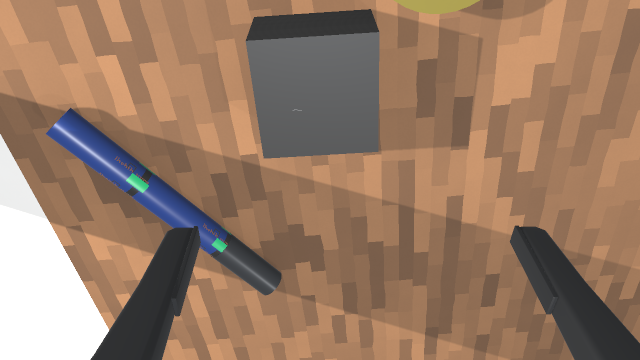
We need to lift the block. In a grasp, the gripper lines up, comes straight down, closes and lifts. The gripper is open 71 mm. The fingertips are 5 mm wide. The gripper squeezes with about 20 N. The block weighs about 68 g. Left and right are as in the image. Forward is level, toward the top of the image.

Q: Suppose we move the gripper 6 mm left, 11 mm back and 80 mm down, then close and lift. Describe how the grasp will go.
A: The fingers miss it, and close on air.
